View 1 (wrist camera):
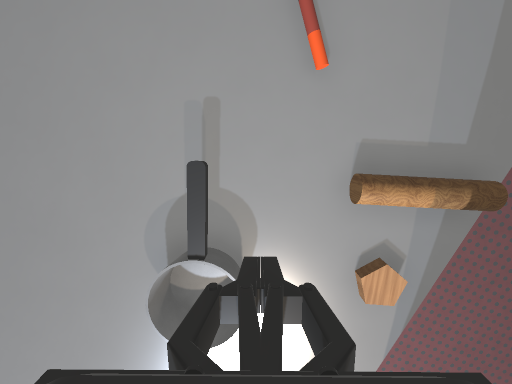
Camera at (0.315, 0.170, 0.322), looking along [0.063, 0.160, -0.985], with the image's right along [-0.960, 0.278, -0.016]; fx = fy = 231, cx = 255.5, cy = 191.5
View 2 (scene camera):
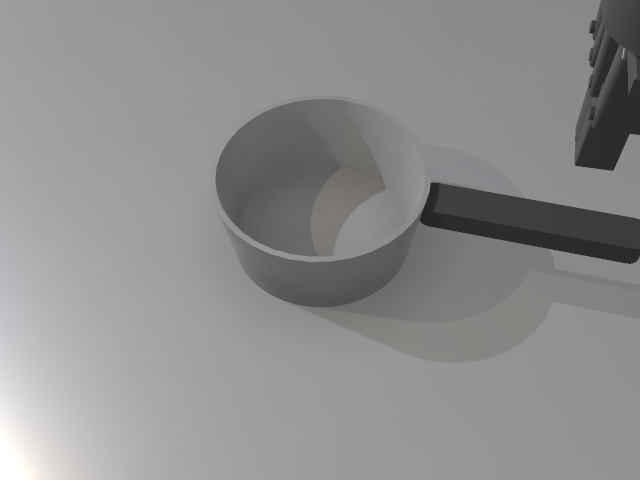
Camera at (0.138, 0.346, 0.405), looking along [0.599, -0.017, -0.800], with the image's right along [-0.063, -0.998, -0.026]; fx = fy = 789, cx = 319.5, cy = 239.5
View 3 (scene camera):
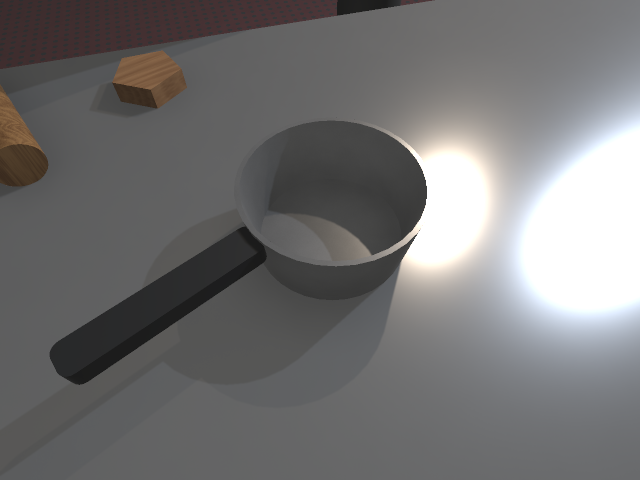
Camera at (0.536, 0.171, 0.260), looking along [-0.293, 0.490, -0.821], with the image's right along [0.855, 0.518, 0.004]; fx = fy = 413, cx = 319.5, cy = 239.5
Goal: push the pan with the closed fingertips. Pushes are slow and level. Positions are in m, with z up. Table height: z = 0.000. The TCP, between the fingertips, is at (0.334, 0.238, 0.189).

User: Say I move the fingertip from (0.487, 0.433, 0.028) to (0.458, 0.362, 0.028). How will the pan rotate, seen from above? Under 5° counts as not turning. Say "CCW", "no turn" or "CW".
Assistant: no turn
